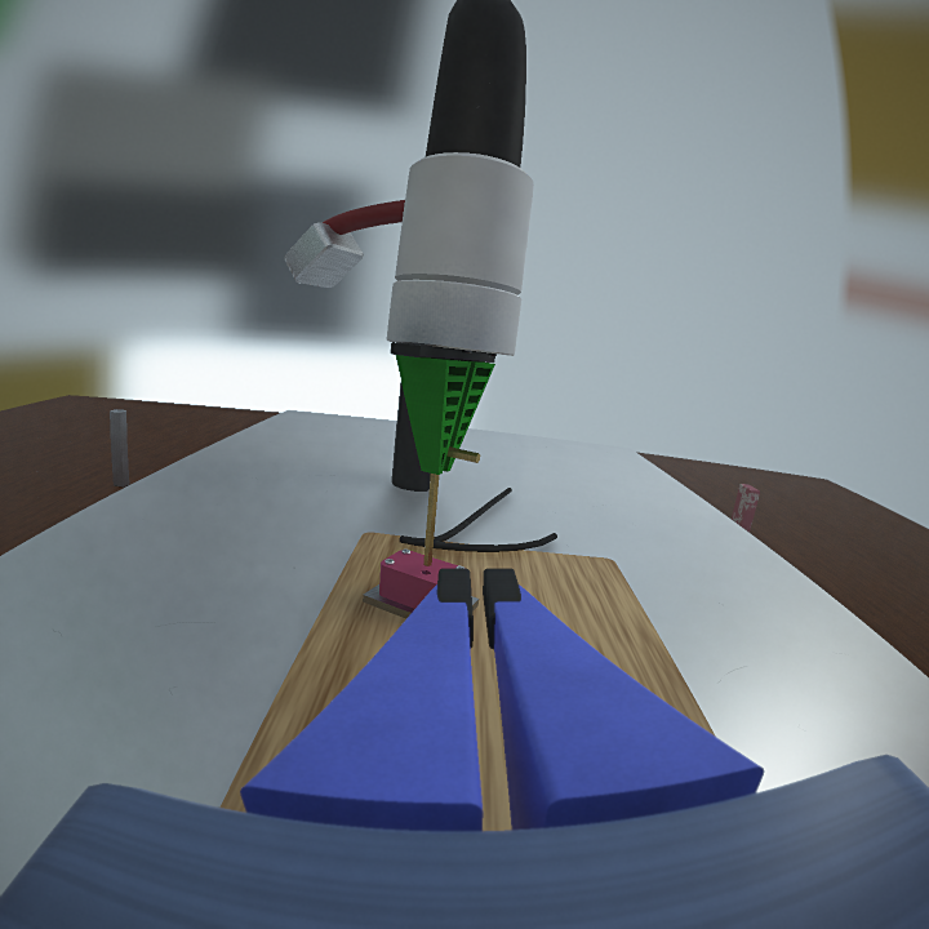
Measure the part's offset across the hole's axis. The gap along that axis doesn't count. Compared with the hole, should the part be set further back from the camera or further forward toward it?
Further forward
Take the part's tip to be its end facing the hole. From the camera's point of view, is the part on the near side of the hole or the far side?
The far side.
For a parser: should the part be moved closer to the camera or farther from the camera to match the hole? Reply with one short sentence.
It should be moved closer to the camera.
